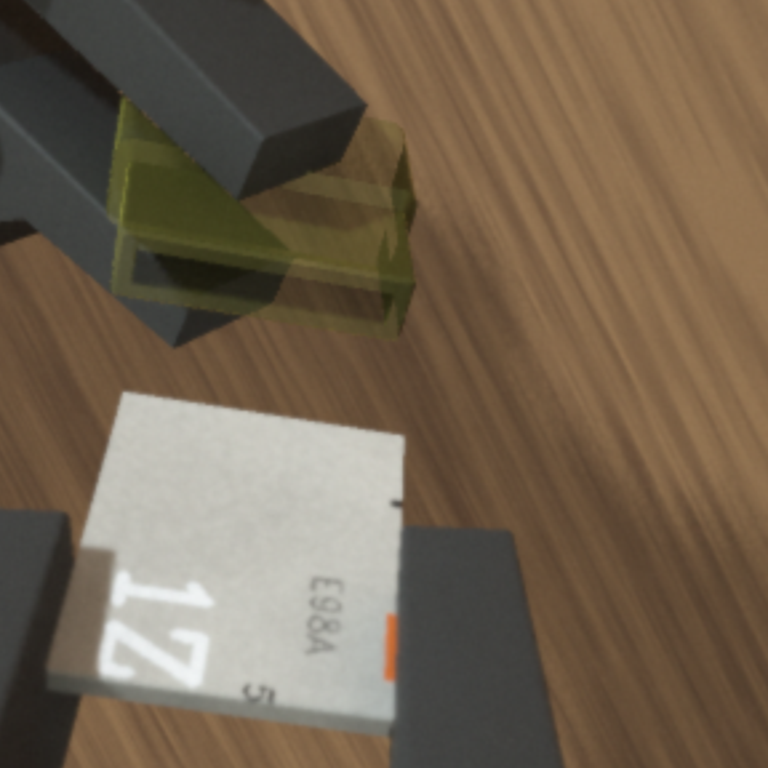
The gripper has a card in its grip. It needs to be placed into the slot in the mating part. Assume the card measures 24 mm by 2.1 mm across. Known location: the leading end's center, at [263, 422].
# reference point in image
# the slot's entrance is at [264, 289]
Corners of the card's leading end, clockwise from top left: [123, 390], [403, 434], [399, 453], [122, 409]
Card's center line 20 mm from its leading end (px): [238, 584]
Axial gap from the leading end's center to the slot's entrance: 24.7 mm
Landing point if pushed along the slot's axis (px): [260, 266]
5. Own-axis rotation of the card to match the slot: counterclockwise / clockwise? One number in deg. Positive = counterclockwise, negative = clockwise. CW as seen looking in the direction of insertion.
-4
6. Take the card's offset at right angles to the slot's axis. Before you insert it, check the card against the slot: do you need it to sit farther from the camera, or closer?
Farther
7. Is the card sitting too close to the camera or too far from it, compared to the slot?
Too close
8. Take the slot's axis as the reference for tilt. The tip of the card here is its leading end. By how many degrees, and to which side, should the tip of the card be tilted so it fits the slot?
6° to the left
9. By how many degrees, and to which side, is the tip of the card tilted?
6° to the right
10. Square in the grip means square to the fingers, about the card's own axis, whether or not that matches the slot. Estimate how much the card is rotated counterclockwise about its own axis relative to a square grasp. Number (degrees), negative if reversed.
-8
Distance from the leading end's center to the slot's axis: 2.7 mm
